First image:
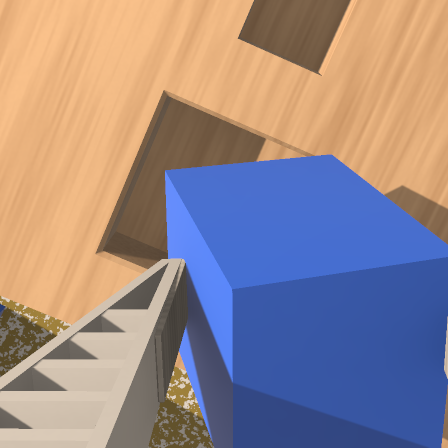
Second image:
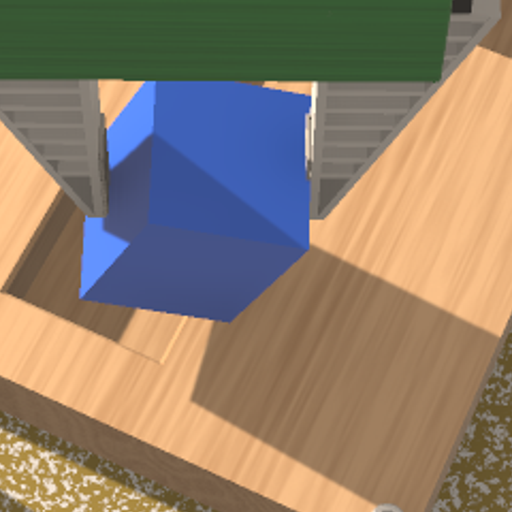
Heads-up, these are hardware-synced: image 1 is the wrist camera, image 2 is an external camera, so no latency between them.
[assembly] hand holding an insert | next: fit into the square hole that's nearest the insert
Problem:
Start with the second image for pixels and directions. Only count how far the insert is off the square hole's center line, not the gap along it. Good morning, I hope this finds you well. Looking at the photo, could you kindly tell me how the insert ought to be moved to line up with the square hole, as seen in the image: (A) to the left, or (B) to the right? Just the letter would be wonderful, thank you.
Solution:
A
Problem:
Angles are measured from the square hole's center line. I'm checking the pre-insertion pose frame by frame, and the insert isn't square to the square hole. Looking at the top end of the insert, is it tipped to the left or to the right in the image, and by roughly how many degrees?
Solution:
To the right, about 17.5°
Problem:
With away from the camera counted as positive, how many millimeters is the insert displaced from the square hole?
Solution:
-3.0 mm
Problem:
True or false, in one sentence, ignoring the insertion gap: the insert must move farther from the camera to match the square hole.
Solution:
True, it must move farther from the camera.
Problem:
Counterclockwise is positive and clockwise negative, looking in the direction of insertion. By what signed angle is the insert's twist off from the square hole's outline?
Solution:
+24.6°
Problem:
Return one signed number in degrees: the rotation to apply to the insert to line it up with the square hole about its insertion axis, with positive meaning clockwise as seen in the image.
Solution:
24.6
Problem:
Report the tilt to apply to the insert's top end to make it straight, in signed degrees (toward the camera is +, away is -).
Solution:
-8.9°
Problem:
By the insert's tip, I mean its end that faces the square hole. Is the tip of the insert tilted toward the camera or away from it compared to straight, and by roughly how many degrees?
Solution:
Away from the camera, 8.9°
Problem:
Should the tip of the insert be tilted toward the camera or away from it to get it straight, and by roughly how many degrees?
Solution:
Toward the camera, 8.9°
